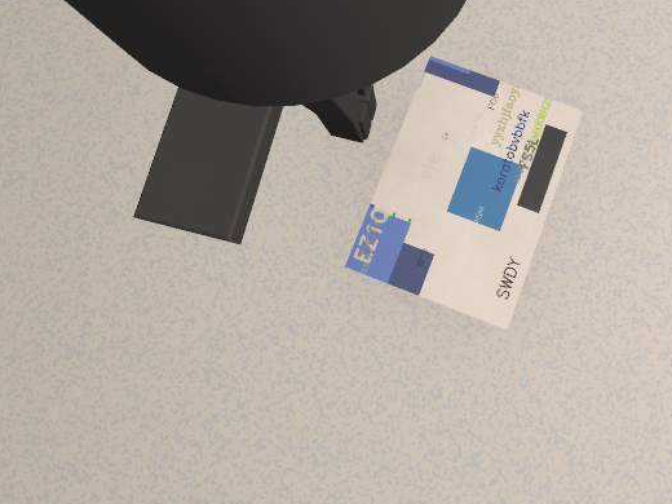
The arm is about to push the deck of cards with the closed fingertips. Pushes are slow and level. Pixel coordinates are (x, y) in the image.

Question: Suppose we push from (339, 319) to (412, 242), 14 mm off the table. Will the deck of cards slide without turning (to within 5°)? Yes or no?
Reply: Yes
